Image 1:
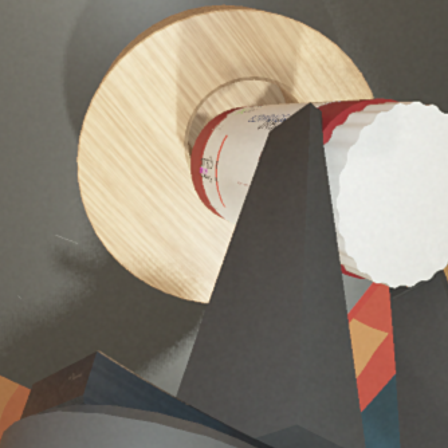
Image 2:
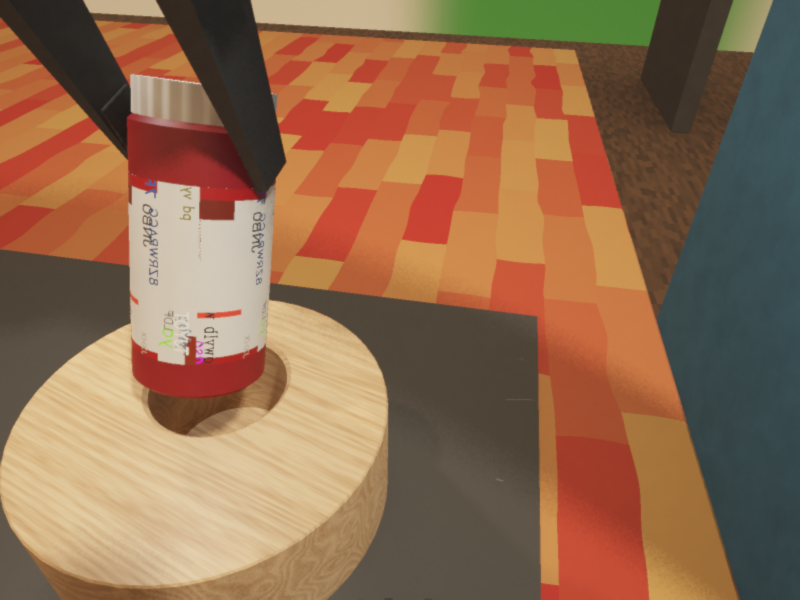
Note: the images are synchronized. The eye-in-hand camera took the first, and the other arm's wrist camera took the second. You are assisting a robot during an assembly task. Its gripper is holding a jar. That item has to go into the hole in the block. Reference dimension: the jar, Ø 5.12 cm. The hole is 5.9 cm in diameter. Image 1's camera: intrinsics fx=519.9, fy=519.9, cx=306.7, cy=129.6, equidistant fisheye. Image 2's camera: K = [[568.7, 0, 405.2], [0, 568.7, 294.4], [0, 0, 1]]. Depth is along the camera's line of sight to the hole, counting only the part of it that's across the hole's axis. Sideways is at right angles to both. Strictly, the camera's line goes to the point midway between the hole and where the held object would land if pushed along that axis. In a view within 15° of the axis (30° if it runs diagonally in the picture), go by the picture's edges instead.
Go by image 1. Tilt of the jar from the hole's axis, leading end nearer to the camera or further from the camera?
further

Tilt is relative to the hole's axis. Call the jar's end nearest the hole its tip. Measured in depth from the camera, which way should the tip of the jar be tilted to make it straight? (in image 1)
Toward the camera

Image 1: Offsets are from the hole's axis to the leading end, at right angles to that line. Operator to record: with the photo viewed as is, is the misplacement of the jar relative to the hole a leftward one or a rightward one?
Leftward

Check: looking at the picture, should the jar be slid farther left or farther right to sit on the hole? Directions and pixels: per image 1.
Farther right

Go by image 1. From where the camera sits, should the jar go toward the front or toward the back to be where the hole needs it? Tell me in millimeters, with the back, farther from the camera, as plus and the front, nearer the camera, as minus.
-2 mm

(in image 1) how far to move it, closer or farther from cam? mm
closer, 2 mm

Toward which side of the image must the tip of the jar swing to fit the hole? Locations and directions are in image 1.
Right

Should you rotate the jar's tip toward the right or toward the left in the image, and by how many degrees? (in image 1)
Toward the right, 18°
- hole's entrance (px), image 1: (251, 143)
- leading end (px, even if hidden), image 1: (244, 164)
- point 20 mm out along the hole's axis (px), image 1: (260, 157)
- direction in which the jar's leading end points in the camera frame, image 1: [-0.50, -0.02, 0.87]
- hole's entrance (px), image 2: (218, 380)
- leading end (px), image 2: (200, 370)
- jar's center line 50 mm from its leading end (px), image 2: (203, 253)
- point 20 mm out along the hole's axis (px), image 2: (210, 346)
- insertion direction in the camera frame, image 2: [-0.02, 0.80, 0.59]
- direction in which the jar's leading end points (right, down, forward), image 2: [-0.13, 0.94, 0.31]
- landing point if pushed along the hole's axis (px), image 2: (206, 392)
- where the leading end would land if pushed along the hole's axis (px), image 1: (239, 155)

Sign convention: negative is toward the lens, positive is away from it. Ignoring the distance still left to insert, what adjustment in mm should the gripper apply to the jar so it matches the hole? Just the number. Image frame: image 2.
6

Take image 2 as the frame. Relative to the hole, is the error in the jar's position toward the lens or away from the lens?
Toward the lens

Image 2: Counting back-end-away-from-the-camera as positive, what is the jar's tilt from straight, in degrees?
14 degrees

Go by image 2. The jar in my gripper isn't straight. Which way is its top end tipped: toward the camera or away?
Away from the camera.
